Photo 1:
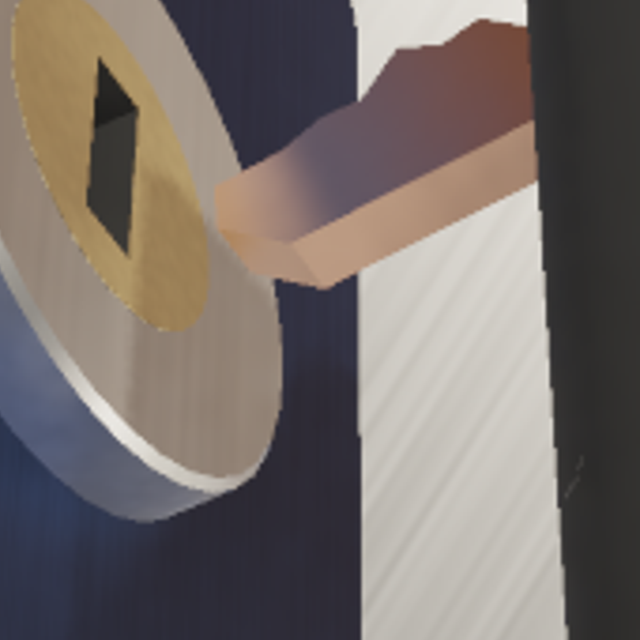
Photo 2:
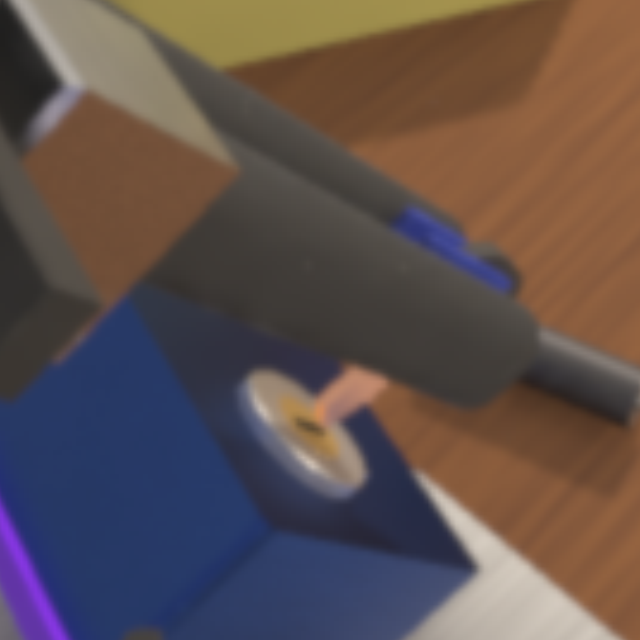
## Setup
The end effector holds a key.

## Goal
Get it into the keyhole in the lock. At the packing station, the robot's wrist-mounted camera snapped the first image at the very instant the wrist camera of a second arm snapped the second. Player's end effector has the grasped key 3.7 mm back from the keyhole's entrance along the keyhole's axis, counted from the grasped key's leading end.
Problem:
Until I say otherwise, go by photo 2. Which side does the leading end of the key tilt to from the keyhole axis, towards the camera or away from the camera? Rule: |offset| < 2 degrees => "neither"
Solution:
towards

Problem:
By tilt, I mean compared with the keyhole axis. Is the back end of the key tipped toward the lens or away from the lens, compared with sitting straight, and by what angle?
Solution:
Away from the lens, 4°

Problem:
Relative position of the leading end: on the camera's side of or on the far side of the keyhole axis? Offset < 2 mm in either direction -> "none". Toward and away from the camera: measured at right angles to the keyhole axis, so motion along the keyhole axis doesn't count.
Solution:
camera's side

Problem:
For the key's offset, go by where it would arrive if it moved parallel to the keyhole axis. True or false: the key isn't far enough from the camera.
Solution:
True

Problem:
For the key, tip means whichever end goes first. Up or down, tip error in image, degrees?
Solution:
Up 3°
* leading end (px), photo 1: (232, 229)
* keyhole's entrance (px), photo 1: (112, 155)
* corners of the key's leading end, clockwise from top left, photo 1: (214, 186), (247, 230), (251, 272), (217, 228)
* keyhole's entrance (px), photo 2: (309, 426)
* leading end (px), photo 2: (321, 421)
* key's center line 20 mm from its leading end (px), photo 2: (407, 345)
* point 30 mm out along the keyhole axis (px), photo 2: (429, 309)
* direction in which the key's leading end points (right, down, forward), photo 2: [-0.74, 0.65, 0.17]
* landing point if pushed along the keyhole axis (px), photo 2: (306, 435)
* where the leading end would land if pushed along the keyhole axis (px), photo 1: (149, 266)

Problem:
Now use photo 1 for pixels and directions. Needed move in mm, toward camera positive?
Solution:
-1 mm
